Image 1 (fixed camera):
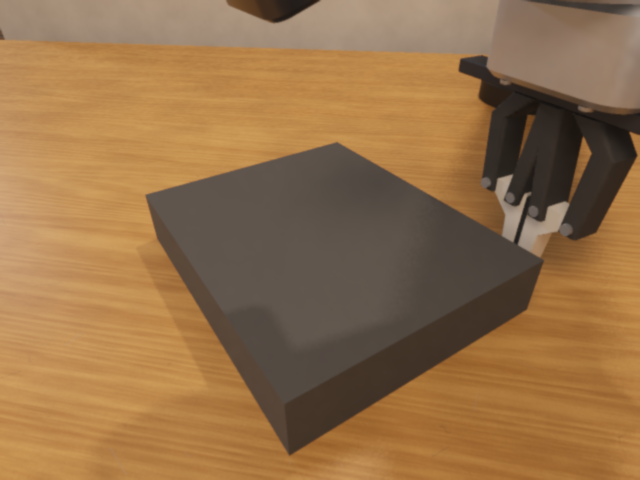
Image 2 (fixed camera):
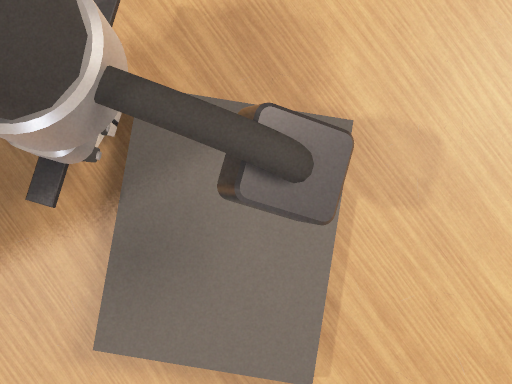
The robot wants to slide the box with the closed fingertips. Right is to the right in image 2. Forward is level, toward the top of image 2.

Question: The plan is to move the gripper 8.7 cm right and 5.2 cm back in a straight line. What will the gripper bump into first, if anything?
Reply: The box
